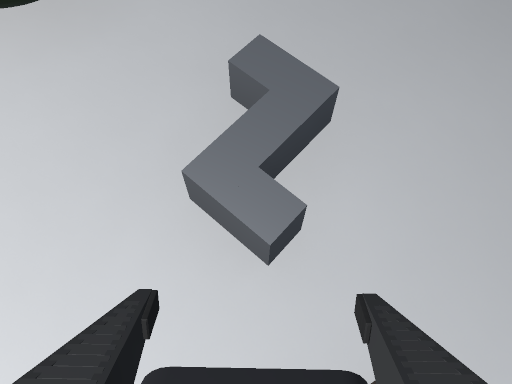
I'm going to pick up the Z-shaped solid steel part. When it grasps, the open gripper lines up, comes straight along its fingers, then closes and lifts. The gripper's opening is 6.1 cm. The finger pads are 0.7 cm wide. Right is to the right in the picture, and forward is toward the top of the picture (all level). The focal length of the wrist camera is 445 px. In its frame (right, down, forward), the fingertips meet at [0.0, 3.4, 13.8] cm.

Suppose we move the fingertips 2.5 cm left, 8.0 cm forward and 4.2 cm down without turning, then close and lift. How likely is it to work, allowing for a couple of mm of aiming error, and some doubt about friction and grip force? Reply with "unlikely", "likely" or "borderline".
unlikely

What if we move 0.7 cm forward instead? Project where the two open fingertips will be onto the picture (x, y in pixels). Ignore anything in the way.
[160, 278] and [353, 281]

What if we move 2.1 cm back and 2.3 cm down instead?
[165, 377] and [347, 381]
